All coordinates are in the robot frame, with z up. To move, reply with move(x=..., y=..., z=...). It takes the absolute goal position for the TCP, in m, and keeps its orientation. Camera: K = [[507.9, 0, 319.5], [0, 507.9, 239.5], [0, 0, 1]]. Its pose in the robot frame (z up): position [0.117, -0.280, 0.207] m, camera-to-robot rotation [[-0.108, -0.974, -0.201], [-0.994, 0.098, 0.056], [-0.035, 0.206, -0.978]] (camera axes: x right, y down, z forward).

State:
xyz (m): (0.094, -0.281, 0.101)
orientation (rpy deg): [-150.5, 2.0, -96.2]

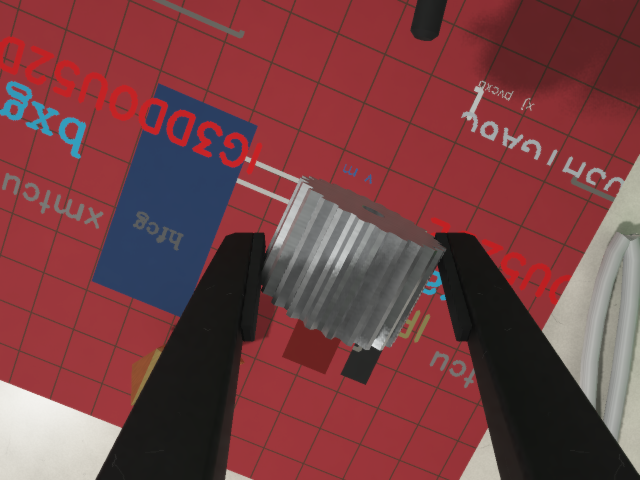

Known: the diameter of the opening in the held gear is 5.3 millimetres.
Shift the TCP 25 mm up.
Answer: move(x=0.094, y=-0.281, z=0.126)

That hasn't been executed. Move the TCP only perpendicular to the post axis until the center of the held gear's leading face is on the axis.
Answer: move(x=0.094, y=-0.282, z=0.108)
